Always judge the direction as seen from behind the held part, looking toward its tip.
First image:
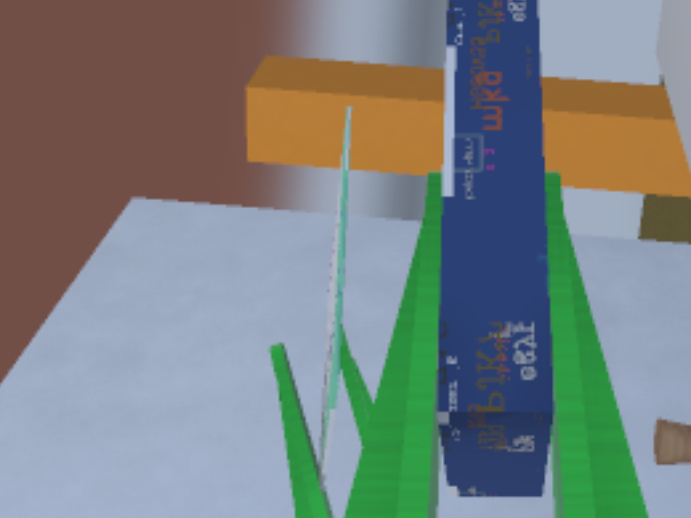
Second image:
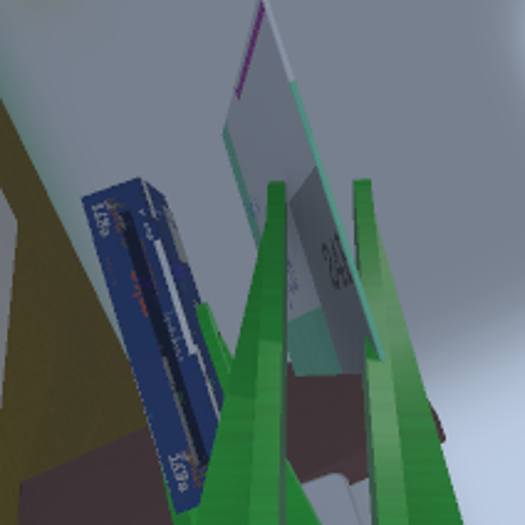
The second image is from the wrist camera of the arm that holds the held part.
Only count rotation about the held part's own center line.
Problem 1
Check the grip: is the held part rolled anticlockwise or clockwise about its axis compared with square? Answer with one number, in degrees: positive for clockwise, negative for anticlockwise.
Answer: -17
